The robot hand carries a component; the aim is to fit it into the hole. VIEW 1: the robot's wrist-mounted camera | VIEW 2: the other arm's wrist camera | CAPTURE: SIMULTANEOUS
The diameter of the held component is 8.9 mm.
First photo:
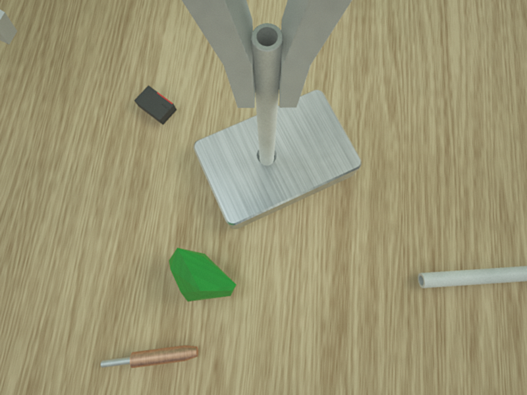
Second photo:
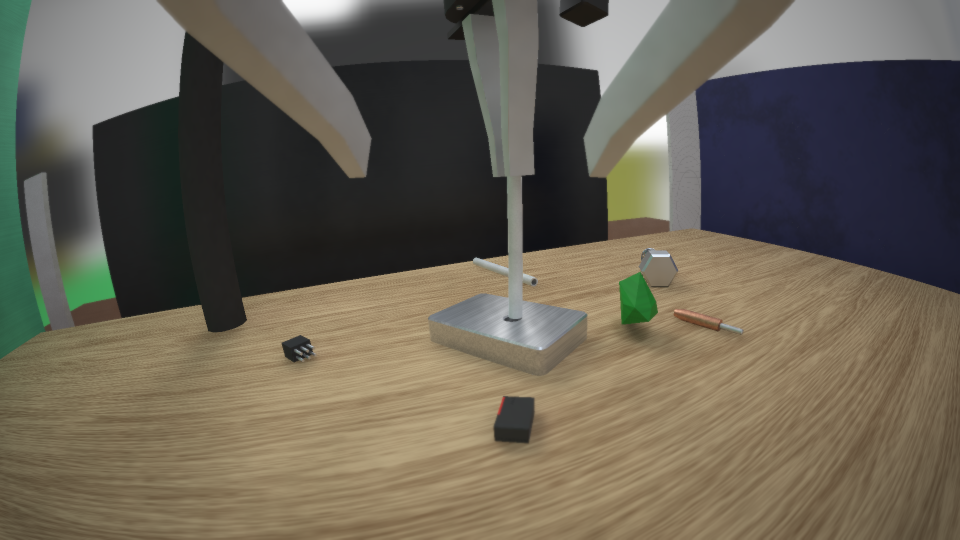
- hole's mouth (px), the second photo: (512, 317)
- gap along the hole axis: 0 mm
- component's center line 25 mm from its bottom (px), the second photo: (515, 278)
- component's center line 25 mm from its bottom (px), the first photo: (266, 145)
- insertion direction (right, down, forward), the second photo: [0.08, 0.96, 0.25]
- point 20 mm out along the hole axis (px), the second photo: (510, 288)
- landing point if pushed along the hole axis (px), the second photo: (515, 317)
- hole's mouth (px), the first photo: (266, 155)
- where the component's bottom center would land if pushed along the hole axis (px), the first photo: (266, 158)
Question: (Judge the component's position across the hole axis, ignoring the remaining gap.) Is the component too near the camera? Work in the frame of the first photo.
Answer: Yes
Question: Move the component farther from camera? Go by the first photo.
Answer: Yes
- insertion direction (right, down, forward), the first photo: [0.01, 0.23, 0.97]
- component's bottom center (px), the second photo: (515, 316)
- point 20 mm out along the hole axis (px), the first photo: (266, 142)
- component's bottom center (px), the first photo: (266, 158)
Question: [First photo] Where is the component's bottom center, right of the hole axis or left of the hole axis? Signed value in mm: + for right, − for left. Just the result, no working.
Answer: 0
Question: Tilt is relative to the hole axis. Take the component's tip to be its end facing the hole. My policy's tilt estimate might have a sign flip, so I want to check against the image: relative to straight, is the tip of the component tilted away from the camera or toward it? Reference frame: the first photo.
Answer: The tip is tilted away from the camera.
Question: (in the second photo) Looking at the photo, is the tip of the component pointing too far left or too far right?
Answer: It's pointing too far left.
